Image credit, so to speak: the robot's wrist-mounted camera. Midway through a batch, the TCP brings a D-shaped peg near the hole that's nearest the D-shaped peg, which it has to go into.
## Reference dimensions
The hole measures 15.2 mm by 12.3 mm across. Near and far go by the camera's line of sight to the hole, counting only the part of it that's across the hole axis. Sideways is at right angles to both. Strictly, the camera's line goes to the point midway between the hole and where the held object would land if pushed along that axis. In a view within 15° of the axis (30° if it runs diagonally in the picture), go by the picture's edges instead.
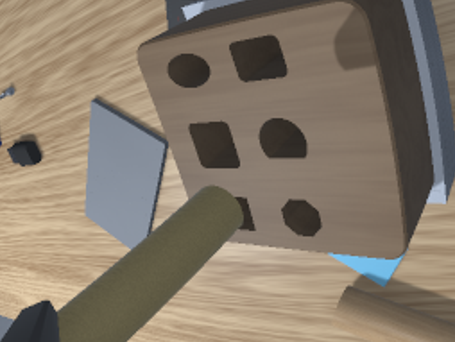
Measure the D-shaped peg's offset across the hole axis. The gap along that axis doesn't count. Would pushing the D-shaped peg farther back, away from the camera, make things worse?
Yes

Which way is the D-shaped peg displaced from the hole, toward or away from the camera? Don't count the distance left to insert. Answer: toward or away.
away

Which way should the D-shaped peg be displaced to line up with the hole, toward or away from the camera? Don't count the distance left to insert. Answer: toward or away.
toward

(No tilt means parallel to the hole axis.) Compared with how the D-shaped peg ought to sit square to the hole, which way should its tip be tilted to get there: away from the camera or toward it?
Toward it
